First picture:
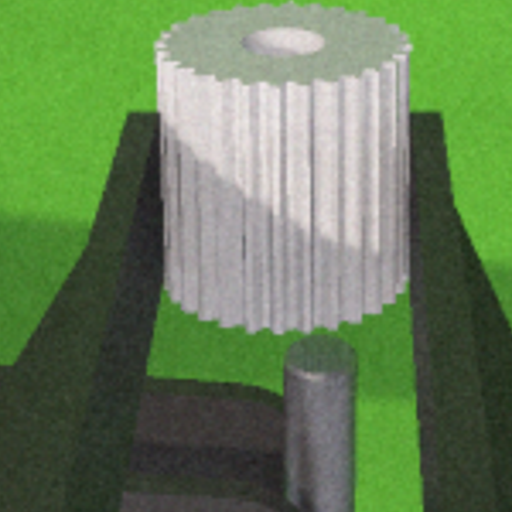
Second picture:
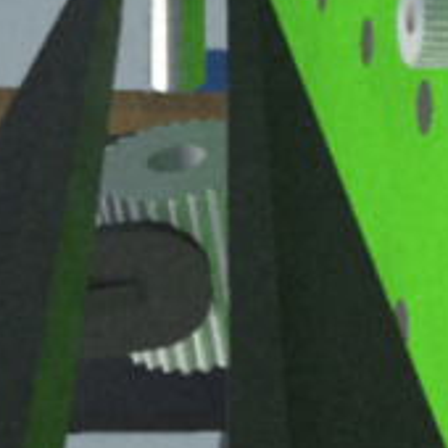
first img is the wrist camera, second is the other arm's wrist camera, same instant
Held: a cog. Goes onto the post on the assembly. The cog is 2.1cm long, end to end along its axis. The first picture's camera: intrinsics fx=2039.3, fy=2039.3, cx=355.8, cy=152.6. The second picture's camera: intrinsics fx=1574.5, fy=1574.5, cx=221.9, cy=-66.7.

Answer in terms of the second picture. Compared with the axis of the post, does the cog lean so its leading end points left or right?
left
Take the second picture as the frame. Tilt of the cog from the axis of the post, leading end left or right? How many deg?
left, 9°
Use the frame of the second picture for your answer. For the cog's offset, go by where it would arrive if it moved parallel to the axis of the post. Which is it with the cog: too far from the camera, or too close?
Too close to the camera, 3 mm.
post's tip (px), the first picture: (320, 353)
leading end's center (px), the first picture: (286, 278)
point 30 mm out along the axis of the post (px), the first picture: (322, 51)
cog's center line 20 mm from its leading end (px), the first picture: (283, 57)
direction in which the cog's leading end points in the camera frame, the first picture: [0.00, 0.93, 0.38]
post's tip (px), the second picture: (176, 82)
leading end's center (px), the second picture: (175, 158)
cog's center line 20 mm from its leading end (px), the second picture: (203, 311)
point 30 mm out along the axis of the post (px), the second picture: (178, 312)
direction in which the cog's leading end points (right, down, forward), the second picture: [-0.16, -0.94, -0.30]
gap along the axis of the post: 8 mm
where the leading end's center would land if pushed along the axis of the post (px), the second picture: (174, 93)
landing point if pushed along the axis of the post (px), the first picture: (286, 354)
